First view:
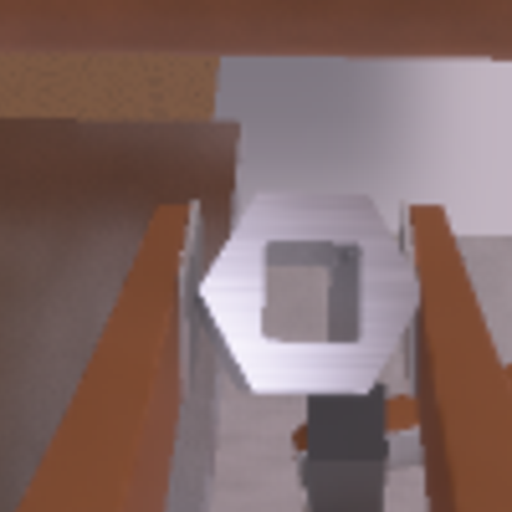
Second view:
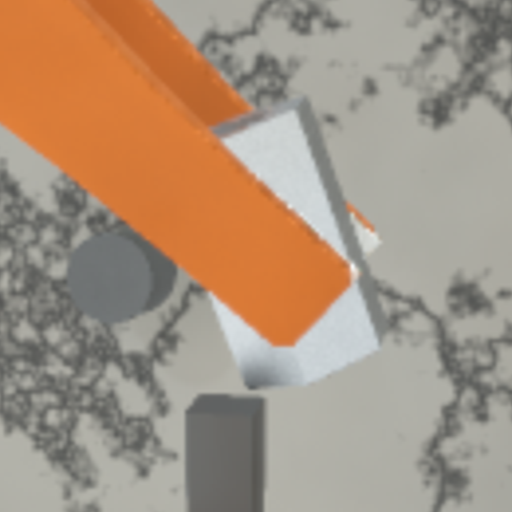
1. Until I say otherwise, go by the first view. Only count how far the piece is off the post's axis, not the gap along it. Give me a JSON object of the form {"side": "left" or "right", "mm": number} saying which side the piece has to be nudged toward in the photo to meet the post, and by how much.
{"side": "right", "mm": 7}
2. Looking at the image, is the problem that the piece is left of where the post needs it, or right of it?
It's left of it.
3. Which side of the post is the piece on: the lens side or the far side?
the far side
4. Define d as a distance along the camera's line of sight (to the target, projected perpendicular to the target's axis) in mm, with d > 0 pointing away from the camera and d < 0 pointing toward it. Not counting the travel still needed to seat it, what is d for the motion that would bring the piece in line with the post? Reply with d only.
-12
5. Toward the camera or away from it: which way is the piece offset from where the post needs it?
Away
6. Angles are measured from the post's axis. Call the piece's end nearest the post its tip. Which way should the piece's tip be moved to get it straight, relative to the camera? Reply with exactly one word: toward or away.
toward
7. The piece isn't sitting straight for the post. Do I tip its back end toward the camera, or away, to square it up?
Away
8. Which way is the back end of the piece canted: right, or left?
It's canted right.
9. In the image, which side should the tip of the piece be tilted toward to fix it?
Right
